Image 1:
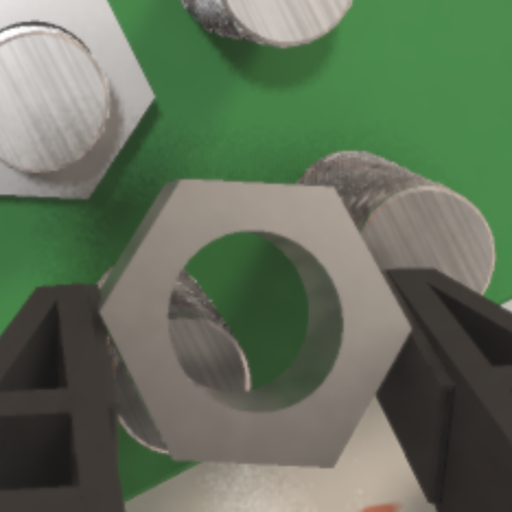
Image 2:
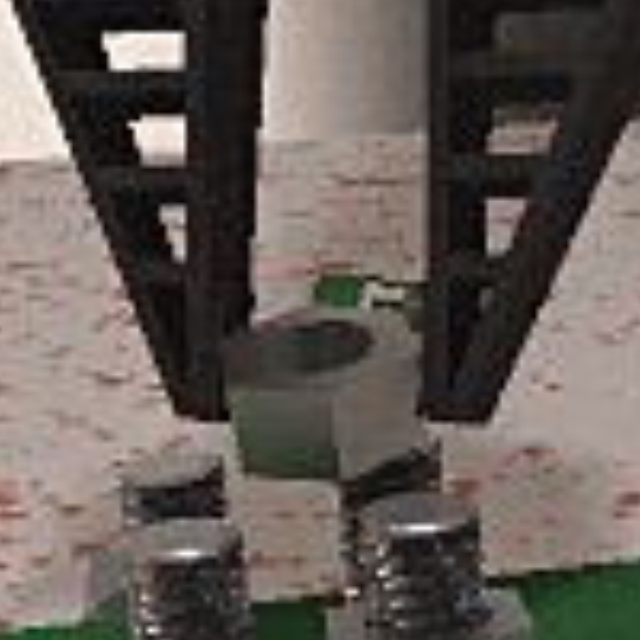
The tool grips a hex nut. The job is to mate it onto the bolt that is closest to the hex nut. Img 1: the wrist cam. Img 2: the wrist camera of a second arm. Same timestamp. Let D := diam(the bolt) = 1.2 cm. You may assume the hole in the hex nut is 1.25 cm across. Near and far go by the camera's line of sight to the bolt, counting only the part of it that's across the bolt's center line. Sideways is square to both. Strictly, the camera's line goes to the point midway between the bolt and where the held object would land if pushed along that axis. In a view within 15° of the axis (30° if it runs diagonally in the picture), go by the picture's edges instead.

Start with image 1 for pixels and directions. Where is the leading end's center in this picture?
x=230, y=309
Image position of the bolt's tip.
x=180, y=385
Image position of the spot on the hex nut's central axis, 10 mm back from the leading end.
x=255, y=319
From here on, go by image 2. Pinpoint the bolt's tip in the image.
x=386, y=440
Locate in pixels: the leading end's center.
x=329, y=436
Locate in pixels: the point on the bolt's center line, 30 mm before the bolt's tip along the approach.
x=363, y=153
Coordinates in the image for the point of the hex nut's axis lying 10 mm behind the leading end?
x=316, y=348
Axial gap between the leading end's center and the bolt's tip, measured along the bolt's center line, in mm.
2.2 mm
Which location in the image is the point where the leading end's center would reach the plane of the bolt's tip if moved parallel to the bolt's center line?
x=330, y=457
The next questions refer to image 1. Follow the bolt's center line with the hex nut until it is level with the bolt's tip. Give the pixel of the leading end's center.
x=225, y=302
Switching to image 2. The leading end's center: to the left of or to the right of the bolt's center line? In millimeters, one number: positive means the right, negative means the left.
-5.9
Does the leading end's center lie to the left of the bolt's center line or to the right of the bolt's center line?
Left
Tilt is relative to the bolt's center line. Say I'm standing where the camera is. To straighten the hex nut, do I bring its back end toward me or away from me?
Away
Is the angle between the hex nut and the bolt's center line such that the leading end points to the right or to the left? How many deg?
3 degrees right
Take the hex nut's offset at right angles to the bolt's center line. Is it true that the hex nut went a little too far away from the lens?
No
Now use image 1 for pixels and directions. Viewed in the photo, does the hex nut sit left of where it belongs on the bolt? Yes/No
No
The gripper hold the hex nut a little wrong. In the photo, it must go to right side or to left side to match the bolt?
Left side
